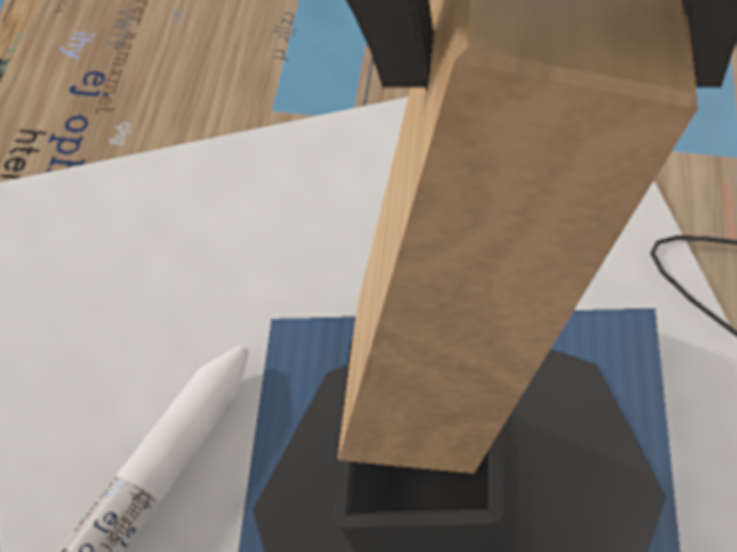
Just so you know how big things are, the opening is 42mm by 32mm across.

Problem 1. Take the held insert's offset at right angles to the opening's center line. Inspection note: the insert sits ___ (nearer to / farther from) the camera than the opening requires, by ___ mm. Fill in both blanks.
Farther from, 3.2 mm
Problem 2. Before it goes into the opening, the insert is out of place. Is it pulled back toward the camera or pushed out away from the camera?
Pushed out
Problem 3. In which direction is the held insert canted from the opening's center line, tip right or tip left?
left
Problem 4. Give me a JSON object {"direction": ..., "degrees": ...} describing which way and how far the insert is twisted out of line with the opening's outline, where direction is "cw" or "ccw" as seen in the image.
{"direction": "cw", "degrees": 2}
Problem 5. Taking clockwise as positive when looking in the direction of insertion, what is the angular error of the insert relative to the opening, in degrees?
2°
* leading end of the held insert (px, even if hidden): [413, 385]
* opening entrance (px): [422, 423]
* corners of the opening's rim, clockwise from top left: [363, 347], [488, 343], [488, 507], [349, 511]
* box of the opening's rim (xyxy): [349, 343, 488, 511]
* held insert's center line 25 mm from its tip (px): [432, 336]
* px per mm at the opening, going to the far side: 3.8
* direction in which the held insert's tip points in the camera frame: [-0.28, 0.55, 0.79]
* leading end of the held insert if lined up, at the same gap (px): [415, 398]
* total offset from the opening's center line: 0.0032 m
